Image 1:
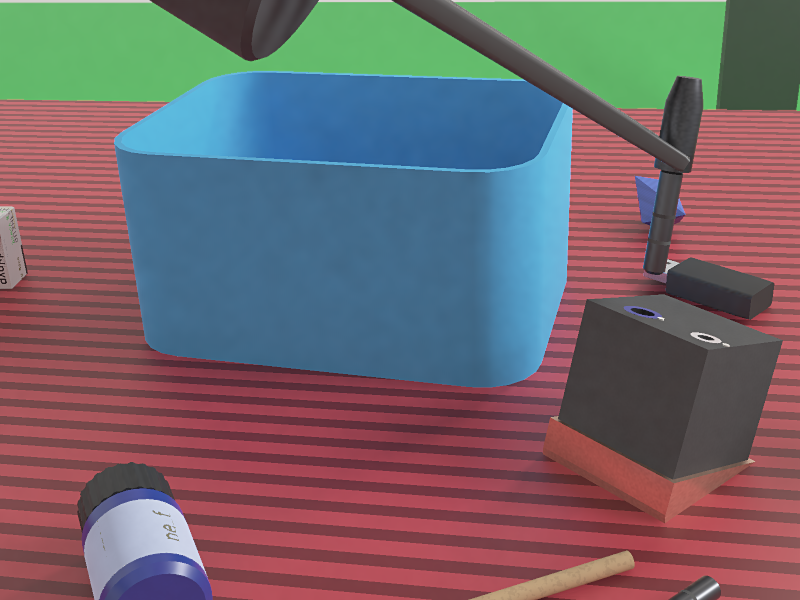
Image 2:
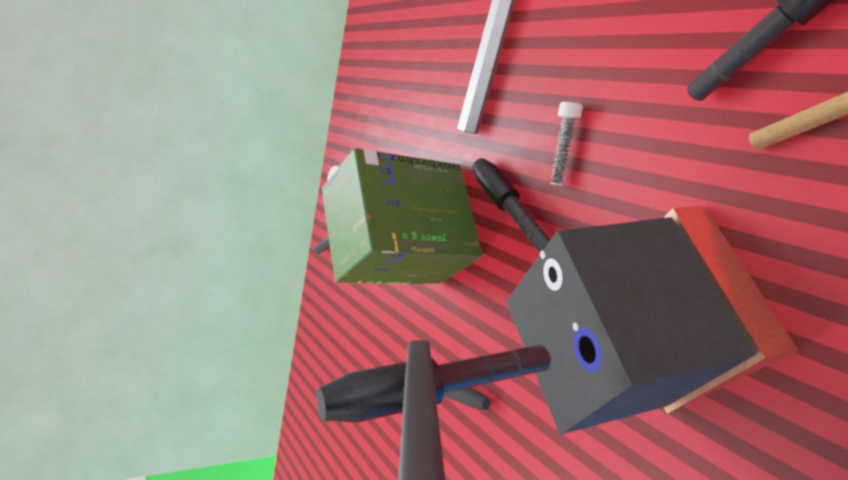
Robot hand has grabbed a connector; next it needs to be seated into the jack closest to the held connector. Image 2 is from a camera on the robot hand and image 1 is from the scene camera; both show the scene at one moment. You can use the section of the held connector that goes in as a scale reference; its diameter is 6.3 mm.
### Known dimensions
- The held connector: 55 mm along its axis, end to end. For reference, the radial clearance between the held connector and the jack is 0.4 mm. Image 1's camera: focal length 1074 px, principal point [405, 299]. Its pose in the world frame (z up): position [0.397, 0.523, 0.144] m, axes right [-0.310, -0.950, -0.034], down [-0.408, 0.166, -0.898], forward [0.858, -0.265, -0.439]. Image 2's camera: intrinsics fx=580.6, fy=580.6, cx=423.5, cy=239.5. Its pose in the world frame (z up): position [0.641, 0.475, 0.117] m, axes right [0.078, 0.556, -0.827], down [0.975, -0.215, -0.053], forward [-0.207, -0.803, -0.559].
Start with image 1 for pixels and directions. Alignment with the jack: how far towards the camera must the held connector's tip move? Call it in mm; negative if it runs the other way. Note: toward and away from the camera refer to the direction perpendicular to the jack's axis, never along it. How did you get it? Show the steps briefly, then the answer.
Image 1: tip at [653, 272], jack at [642, 312]
Image 2: tip at [545, 357], jack at [587, 349]
Let g be the gap along the axis, d the offset away from image 1's camera, and s the offset to the right in image 1
s ≈ 0.1 mm
In image 1 it looks 11.6 mm out along the axis: 0.97 g + 0.23 d = 11.6
In image 2 it looks -0.3 mm across the axis (down is positive): 0.77 d - 0.63 s = -0.3
Solving: g = 12.0 mm, d = -0.3 mm
Final answer: -0.3

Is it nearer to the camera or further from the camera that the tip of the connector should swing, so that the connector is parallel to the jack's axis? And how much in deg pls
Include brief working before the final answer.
If it were straight, the connector would be seen about 79° from end-on
It's seen about 76° from end-on
Its back end leans 79 - 76 = 3° nearer to the camera, so its tip points further from the camera
Final answer: Nearer, 3°

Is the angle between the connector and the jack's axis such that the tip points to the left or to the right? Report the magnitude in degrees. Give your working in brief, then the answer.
Tip at [653, 272]
50 mm back along its center line: [685, 96]
If it were straight, that would be at [698, 97]
The difference has a component of 12.3 px to the left
At about 3.76 px/mm, that's 12.3 / 3.76 = 3.3 mm
Its back end leans asin(3.3 / 50) = 4° that way, so its tip points to the right
Final answer: Right, 4°

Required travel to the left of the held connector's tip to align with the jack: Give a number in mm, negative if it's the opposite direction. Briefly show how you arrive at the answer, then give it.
Tip at [653, 272], jack at [642, 312]
Gap along the axis ≈ 12.0 mm
Pushed straight in, it lands at [643, 312]
Its miss has a component of 0.5 px to the right
Scale that way ≈ 3.55 px/mm
Offset = 0.5 / 3.55 = 0.1 mm
Final answer: 0.1
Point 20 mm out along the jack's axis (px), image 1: [659, 245]
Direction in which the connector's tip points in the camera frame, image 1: [-0.11, 0.95, 0.30]
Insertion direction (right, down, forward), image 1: [-0.18, 0.95, 0.26]
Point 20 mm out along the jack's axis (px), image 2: [516, 364]
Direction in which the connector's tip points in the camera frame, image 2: [0.90, -0.09, 0.42]
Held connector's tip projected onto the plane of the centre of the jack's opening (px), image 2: [586, 348]

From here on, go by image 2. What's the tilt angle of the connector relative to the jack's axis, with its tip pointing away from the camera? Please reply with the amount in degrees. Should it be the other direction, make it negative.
5

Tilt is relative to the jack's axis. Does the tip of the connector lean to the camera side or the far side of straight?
It leans to the far side, by 5°.
